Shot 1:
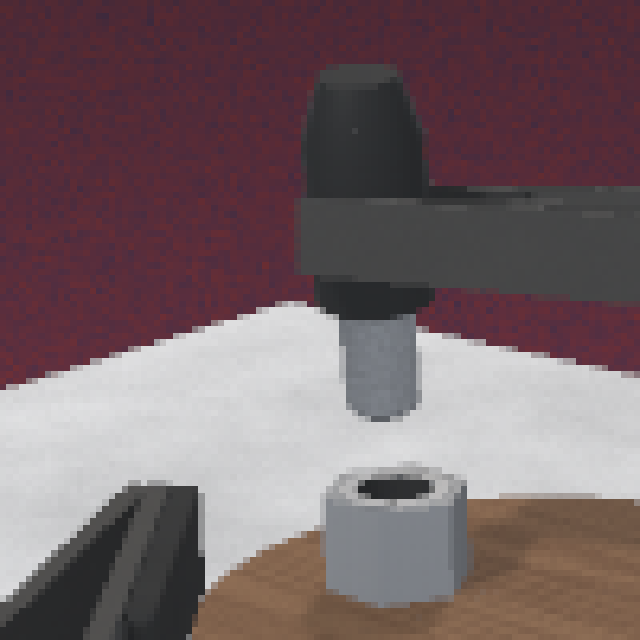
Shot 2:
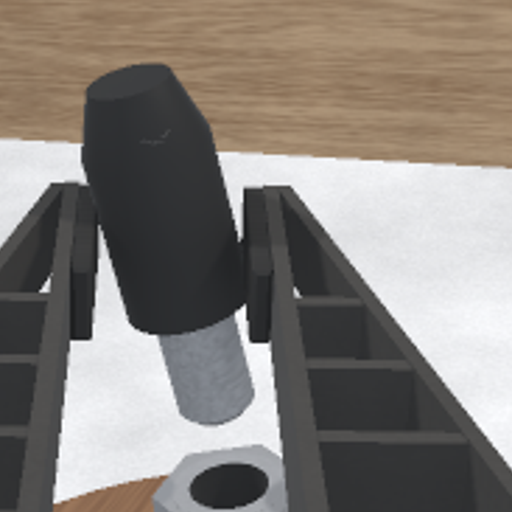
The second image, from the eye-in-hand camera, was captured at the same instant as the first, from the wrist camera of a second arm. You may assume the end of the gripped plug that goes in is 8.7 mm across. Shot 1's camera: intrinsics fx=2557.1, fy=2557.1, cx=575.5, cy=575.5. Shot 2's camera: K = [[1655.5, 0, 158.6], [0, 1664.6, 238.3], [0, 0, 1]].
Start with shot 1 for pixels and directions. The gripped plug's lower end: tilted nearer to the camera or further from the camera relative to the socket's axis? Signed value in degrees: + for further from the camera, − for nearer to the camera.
6
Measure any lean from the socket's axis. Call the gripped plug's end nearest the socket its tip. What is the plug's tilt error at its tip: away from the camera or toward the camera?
The tip is off by 6° away from the camera.
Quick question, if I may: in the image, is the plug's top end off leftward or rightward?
It is off 2° leftward.
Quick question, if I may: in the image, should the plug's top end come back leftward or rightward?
It should come back 2° rightward.
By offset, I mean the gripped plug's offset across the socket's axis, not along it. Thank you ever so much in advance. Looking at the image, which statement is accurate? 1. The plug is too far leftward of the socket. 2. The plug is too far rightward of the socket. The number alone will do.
1
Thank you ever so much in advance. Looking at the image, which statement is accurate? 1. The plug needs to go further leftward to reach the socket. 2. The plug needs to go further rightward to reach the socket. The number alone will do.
2
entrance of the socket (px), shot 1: (395, 488)
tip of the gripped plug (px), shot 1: (384, 410)
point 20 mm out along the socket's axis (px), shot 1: (389, 322)
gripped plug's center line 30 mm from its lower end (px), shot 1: (364, 161)
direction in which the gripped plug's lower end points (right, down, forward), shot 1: [0.04, 0.88, 0.47]
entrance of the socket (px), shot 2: (229, 486)
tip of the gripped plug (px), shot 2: (219, 410)
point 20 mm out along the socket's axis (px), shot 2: (207, 331)
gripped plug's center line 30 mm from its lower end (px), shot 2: (152, 168)
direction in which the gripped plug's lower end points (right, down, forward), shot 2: [0.25, 0.87, 0.42]
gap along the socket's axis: 9.4 mm
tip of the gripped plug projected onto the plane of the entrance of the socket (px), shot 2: (229, 480)
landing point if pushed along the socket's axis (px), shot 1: (387, 487)
